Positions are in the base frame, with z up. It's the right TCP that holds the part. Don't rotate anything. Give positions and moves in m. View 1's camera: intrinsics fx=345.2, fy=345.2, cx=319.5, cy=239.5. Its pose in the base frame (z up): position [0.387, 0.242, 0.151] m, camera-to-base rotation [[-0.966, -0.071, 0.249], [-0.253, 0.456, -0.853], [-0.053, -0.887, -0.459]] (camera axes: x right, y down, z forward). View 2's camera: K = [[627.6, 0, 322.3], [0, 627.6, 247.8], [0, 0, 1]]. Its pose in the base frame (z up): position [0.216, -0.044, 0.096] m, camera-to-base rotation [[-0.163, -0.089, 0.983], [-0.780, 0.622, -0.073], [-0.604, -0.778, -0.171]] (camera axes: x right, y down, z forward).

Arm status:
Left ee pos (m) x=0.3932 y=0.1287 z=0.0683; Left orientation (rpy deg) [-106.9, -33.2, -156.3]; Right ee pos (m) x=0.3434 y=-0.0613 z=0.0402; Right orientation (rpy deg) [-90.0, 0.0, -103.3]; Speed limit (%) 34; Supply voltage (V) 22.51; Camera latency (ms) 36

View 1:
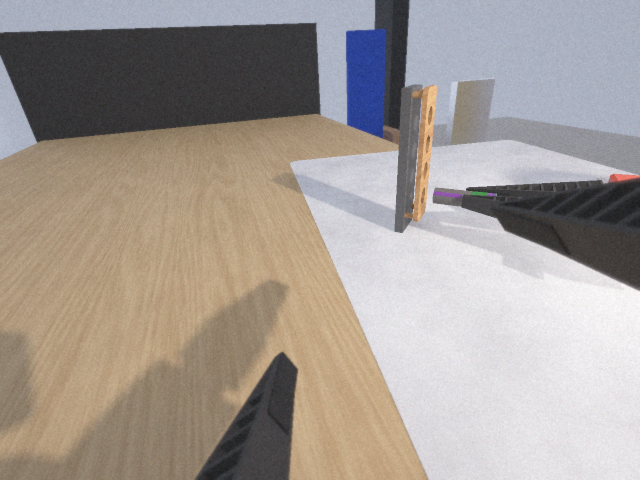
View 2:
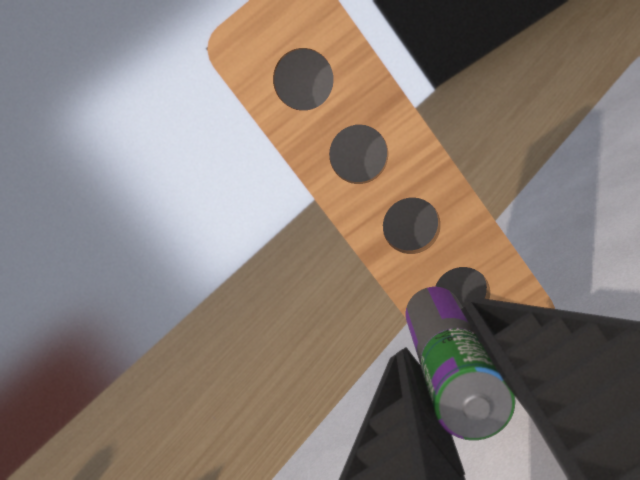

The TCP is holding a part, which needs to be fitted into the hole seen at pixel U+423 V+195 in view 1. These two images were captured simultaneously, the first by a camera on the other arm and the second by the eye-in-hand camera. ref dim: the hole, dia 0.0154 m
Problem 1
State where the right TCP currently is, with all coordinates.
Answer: x=0.3434 y=-0.0613 z=0.0402
